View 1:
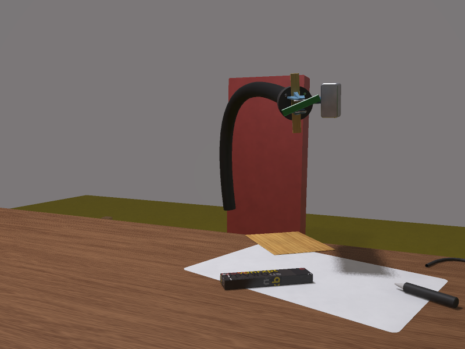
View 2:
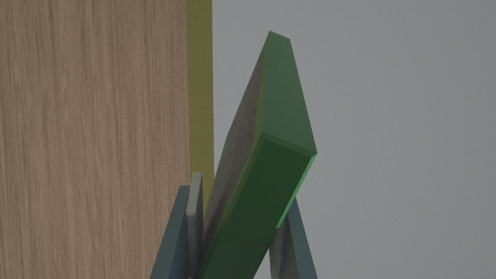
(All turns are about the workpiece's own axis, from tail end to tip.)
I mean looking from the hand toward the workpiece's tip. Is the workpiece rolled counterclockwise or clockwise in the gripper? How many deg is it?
clockwise, 20°
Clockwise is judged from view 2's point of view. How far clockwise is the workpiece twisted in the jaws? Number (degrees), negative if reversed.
20
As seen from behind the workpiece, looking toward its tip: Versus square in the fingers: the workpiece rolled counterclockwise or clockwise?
clockwise
